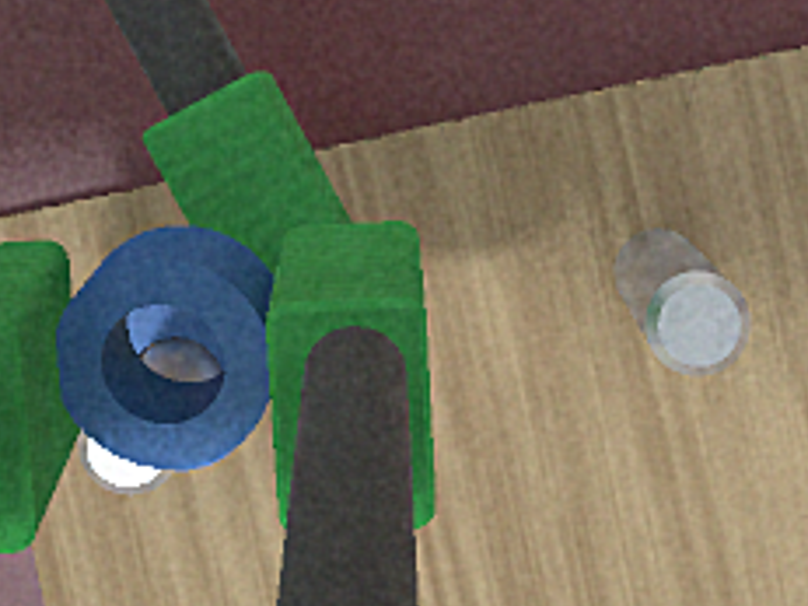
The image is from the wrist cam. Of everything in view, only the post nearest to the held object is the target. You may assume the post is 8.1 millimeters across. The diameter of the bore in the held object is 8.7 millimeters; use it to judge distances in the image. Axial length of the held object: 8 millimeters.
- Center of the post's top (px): (127, 445)
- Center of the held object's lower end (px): (186, 326)
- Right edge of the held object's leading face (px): (291, 328)
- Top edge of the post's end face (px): (127, 404)
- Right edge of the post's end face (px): (168, 445)
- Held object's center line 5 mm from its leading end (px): (172, 349)
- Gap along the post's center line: 0.0060 m
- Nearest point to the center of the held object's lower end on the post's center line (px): (112, 463)
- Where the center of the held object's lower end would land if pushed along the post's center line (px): (198, 313)
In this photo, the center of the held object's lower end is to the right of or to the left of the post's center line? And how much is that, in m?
Right, 0.0055 m
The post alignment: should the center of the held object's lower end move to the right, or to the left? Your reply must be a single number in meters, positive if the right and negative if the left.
-0.0055
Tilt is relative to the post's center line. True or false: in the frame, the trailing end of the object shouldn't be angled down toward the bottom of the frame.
True
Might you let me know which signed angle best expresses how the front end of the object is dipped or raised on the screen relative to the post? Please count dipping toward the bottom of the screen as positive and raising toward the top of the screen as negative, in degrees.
-10°
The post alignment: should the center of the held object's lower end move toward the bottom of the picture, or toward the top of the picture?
Down
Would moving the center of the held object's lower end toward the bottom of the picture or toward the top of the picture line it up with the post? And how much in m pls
Down, 0.0102 m
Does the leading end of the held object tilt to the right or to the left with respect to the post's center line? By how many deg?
Right, 3°
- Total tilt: 11°
